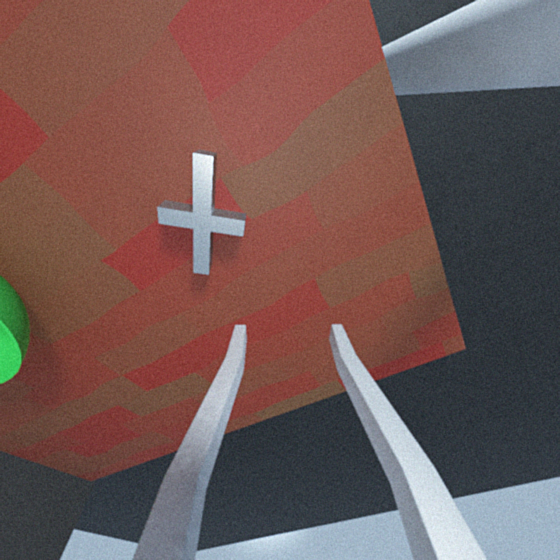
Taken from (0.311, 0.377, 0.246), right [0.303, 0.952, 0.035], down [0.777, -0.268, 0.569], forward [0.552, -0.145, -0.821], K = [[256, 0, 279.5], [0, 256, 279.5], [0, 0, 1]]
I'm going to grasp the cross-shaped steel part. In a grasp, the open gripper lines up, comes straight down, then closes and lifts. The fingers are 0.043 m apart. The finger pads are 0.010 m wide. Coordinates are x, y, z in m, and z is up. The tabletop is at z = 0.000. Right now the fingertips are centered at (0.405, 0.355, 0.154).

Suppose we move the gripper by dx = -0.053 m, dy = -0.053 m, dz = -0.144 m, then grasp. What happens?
It's held firmly, and lifts cleanly.
